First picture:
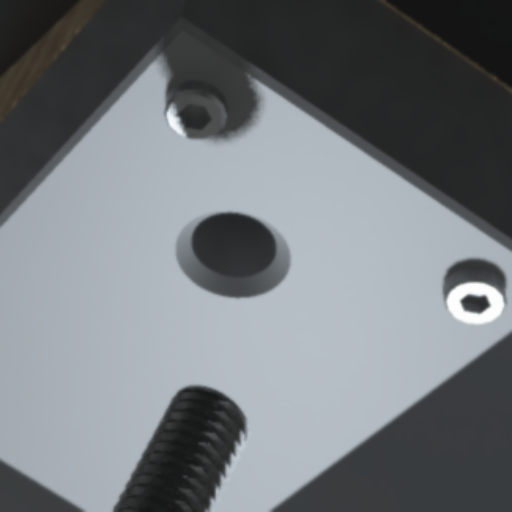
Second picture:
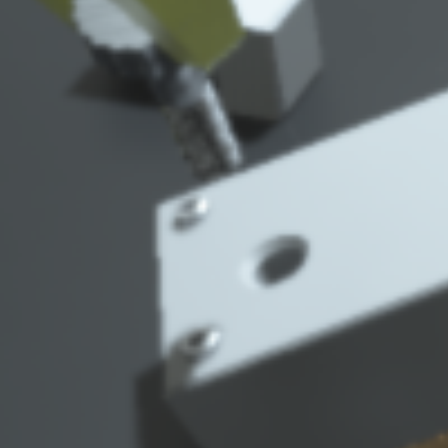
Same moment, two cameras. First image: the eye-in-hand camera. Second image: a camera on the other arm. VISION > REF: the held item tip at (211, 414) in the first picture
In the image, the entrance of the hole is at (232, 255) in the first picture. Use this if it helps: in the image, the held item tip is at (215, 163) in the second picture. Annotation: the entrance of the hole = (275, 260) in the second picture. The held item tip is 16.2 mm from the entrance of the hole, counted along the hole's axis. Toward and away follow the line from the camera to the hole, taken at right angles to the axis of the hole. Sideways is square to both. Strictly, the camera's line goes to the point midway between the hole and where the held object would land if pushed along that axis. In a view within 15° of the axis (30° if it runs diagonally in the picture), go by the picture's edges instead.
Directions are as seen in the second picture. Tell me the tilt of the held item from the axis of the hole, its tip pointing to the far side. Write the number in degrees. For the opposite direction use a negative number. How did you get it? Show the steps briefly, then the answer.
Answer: If it were straight, the held item would be seen about 59° from end-on
It's seen about 44° from end-on
Its tail end leans 59 - 44 = 15° to the near side, so its tip points to the far side
=> 15
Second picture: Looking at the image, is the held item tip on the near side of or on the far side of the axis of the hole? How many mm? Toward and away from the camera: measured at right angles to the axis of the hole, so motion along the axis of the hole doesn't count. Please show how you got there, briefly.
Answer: The second picture: tip at (215, 163), hole at (275, 260)
The first picture: tip at (211, 414), hole at (232, 255)
Let g be the gap along the axis, d the offset away from the second picture's camera, and s the offset to the right in the second picture
s ≈ 0.2 mm
In the second picture it looks 13.2 mm out along the axis: 0.82 g + 0.57 d = 13.2
In the first picture it looks -0.3 mm across the axis (right is positive): 0.96 d - 0.3 s = -0.3
Solving: g = 16.3 mm, d = -0.2 mm
=> 0.2 mm to the near side
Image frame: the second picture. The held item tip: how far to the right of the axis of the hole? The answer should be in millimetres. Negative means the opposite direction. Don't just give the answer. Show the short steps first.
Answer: Tip at (215, 163), hole at (275, 260)
Gap along the axis ≈ 16.2 mm
Pushed straight in, it lands at (277, 260)
Its miss has a component of 2.0 px right
Scale that way ≈ 8.16 px/mm
Offset = 2.0 / 8.16 = 0.2 mm
=> 0.2
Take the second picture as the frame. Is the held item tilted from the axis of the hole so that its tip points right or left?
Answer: Left
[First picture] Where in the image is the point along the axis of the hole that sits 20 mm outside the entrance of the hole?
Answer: (211, 458)
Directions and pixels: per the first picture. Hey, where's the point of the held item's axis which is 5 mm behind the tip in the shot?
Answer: (184, 468)
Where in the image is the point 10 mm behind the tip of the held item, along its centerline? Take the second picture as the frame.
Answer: (189, 106)
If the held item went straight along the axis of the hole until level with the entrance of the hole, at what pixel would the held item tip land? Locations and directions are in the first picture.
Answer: (229, 256)
